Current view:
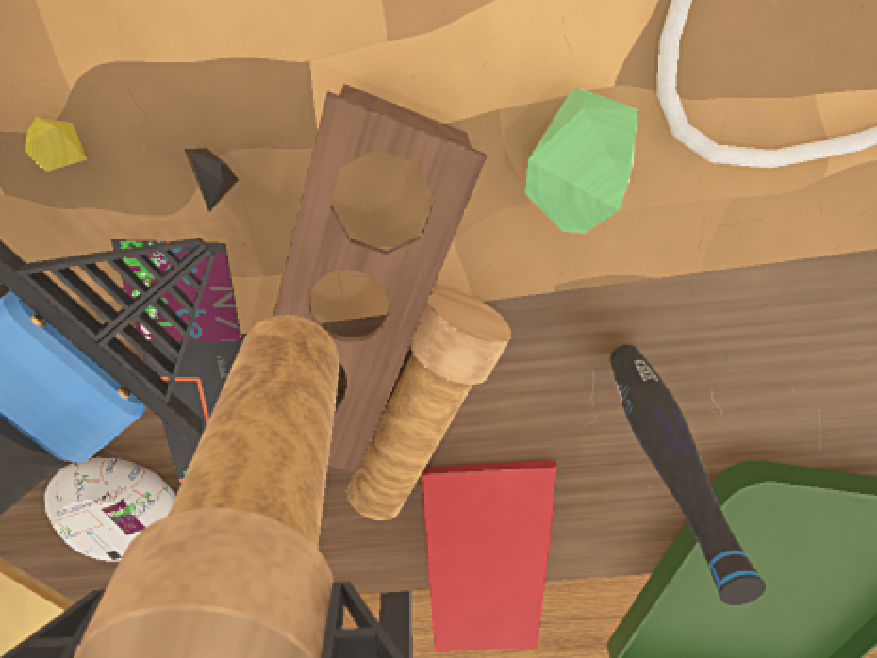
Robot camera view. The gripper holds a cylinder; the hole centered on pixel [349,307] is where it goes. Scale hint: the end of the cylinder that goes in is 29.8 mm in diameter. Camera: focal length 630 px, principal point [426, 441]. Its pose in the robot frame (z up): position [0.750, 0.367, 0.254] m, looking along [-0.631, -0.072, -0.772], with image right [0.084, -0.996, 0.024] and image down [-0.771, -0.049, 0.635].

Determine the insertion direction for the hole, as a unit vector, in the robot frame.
[0.00, 0.00, -1.00]

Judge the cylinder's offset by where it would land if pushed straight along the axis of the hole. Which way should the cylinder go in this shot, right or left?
It should go right.

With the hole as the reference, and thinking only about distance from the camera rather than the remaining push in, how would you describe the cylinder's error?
Closer to the camera than the target

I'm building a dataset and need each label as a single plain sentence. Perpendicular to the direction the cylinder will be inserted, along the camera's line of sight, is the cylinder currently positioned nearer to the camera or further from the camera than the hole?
It is positioned nearer to the camera.

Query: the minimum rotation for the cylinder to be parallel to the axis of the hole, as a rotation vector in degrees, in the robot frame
[-1, -6, 0]

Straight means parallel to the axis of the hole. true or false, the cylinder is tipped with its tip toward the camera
false

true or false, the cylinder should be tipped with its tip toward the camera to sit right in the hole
true

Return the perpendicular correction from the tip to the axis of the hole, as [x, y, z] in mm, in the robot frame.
[-9.2, -14.0, 0.0]

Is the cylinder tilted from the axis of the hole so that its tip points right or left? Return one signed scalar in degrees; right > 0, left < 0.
0

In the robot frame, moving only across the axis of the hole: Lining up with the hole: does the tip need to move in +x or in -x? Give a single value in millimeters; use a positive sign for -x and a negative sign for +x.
9

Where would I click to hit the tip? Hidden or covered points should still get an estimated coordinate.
[290, 360]

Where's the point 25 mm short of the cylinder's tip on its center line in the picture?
[279, 401]

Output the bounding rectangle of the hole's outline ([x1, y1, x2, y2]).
[308, 270, 388, 342]

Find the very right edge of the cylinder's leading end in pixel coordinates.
[338, 371]

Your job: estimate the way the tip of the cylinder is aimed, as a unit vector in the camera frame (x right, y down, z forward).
[-0.06, -0.55, 0.83]

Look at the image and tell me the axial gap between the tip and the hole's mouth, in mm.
54 mm

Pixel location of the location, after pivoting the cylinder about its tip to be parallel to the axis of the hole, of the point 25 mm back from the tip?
[277, 409]

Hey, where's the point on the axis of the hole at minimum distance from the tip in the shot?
[337, 387]

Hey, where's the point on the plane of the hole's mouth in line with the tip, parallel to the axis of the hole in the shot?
[311, 282]
